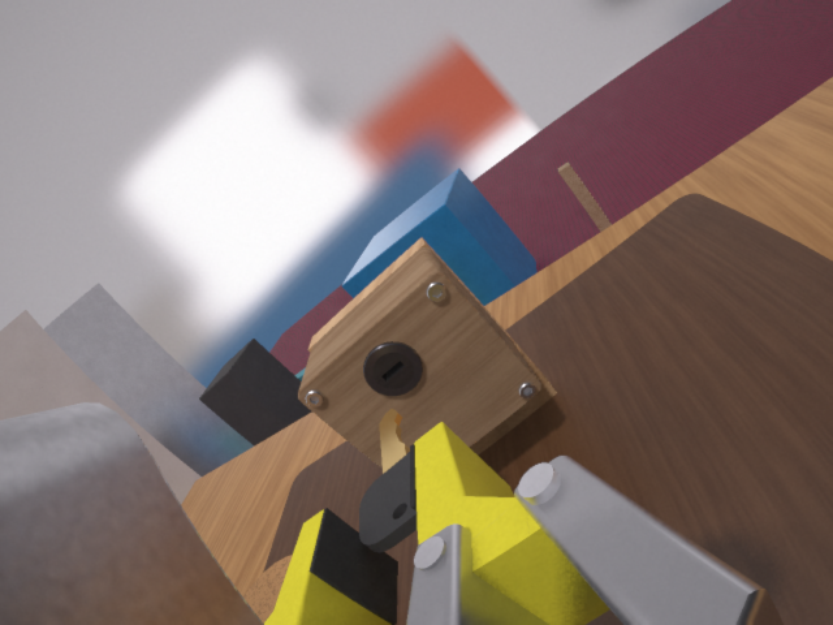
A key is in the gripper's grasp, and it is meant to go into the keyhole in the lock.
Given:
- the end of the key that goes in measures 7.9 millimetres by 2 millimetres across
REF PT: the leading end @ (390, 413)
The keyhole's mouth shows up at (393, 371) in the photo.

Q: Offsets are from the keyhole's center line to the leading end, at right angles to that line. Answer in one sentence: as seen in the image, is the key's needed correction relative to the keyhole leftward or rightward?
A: Its needed correction is rightward.

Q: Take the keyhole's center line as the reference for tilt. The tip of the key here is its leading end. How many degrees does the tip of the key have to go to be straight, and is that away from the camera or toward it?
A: 7°, toward the camera

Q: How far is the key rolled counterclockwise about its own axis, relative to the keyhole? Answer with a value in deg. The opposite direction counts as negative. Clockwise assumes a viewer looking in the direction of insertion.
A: 0

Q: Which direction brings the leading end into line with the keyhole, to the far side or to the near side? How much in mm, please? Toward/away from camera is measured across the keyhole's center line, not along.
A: near side, 2 mm

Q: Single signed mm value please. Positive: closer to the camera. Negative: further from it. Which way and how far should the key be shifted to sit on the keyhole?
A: 2

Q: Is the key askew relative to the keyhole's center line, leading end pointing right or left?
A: left

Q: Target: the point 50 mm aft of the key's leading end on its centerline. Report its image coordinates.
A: (405, 515)

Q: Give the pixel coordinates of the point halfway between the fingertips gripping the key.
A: (403, 509)

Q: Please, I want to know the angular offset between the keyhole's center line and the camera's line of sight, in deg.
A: 27°

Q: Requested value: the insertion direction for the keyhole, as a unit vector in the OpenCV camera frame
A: [-0.08, -0.33, 0.94]

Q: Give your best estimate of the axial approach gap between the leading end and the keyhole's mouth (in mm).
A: 22 mm

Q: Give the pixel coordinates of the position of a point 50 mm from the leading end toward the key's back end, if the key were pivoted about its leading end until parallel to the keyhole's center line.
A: (399, 539)

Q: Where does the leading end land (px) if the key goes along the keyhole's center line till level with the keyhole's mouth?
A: (388, 378)
